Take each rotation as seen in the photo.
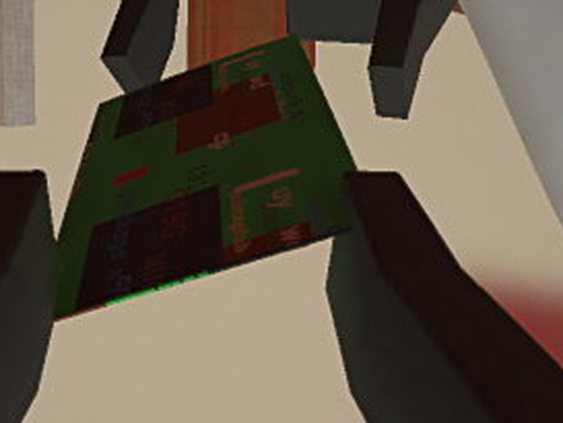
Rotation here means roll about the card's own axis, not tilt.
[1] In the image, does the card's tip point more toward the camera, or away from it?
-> Away

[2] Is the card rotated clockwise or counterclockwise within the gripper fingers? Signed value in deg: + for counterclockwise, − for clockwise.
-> +21

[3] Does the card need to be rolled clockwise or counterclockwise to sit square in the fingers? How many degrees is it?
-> 21° clockwise
